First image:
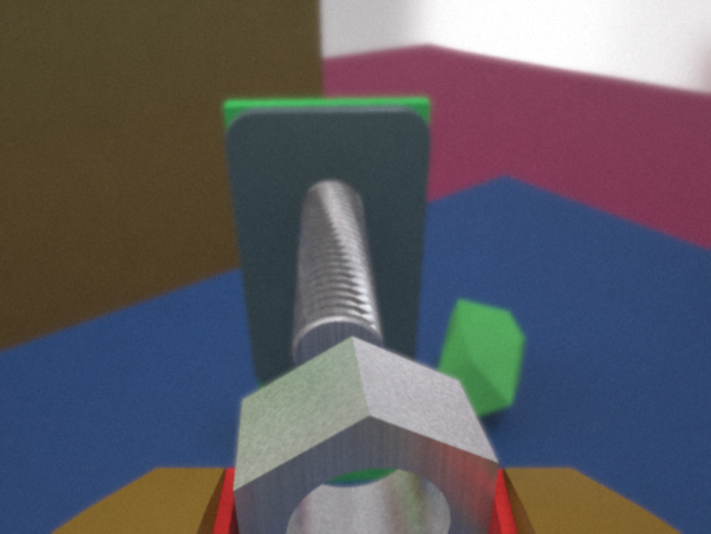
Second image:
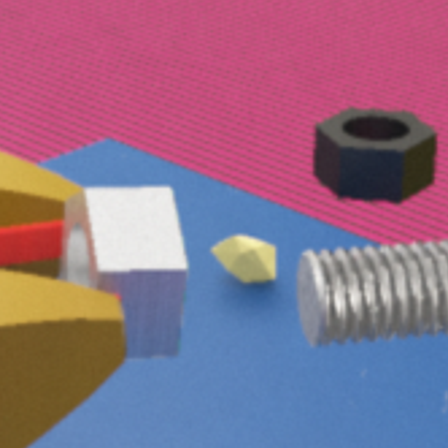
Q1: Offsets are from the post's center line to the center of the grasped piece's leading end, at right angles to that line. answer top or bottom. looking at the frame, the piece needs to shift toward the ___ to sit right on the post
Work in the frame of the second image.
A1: bottom

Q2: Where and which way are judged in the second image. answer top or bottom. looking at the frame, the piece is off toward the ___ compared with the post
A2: top

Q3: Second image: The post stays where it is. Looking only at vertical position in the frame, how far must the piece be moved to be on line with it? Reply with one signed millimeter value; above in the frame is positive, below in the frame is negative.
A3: -6 mm

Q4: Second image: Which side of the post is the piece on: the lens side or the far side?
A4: the lens side

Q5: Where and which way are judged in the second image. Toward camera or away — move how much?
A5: 4 mm away from the camera.

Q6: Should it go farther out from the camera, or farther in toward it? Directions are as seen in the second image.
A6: Farther out from the camera, 4 mm.

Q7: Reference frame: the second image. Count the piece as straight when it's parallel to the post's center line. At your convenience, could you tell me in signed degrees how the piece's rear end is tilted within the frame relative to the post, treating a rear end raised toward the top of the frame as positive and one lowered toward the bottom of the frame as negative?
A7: +3°

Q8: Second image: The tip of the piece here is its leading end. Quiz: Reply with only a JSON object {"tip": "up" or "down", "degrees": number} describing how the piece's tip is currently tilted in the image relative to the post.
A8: {"tip": "down", "degrees": 3}

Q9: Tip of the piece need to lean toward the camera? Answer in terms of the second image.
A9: Yes
